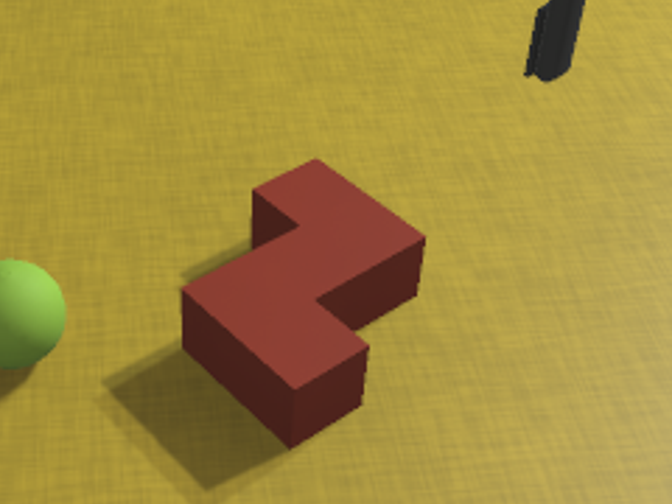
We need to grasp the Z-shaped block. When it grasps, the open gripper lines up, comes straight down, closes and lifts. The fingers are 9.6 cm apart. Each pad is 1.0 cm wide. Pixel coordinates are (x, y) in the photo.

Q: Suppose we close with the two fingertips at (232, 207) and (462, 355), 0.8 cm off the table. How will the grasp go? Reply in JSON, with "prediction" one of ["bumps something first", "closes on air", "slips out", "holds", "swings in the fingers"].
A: {"prediction": "holds"}
